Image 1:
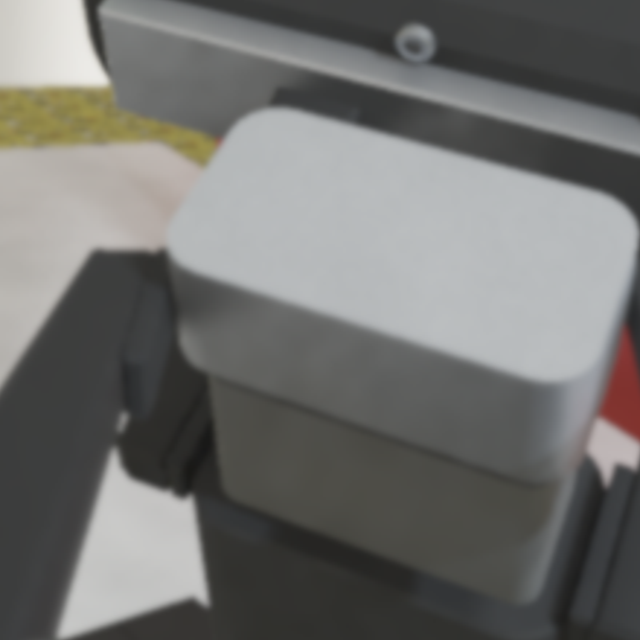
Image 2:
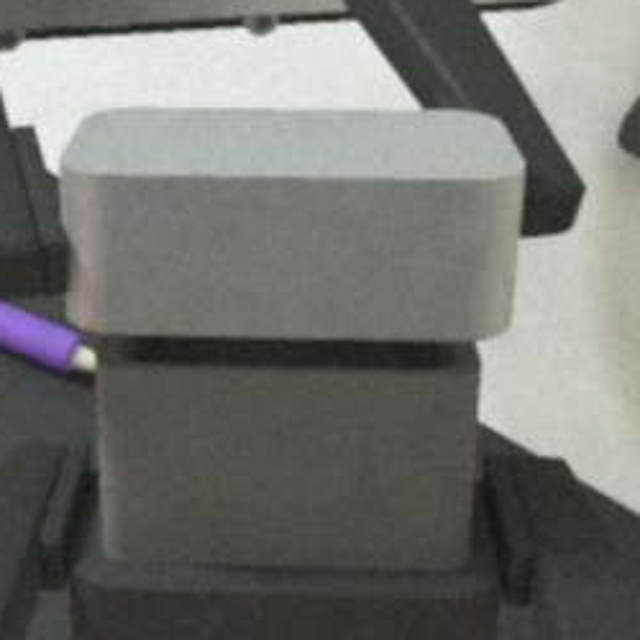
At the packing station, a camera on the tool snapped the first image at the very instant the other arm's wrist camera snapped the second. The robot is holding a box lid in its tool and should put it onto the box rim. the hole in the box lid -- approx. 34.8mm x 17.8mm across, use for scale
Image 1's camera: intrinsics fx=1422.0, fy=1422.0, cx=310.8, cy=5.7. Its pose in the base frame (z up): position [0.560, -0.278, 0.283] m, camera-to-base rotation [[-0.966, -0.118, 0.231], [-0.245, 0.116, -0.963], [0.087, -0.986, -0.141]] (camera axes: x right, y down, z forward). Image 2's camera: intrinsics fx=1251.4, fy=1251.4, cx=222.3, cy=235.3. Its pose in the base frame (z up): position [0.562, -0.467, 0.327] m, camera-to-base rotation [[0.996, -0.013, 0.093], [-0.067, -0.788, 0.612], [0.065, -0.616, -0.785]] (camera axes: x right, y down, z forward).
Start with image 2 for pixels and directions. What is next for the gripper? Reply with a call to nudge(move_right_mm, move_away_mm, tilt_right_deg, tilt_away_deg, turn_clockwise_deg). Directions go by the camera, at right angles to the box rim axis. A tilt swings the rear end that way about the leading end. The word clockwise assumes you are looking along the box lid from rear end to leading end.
nudge(0.0, 0.0, 0, 0, 0)
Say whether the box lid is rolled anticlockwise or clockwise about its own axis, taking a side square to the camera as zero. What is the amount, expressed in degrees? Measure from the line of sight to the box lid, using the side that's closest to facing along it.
0.0°
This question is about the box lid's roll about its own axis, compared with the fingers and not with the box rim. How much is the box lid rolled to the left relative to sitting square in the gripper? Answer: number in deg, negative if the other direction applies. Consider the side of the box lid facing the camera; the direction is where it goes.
+19.8
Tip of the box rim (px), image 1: [398, 362]
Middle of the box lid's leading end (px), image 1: [399, 334]
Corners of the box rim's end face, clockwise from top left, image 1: [272, 248], [597, 348], [549, 496], [198, 375]
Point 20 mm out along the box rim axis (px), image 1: [400, 216]
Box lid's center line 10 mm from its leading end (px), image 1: [400, 262]
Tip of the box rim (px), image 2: [287, 330]
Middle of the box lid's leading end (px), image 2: [287, 290]
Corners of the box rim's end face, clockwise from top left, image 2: [116, 291], [462, 297], [486, 376], [90, 367]
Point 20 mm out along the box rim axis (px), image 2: [291, 118]
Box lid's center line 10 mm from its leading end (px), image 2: [289, 184]
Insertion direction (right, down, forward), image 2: [0.00, 0.94, 0.35]
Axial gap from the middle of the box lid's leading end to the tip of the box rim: 4 mm
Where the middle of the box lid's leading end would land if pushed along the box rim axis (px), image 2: [287, 330]
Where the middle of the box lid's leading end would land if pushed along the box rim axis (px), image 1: [399, 362]
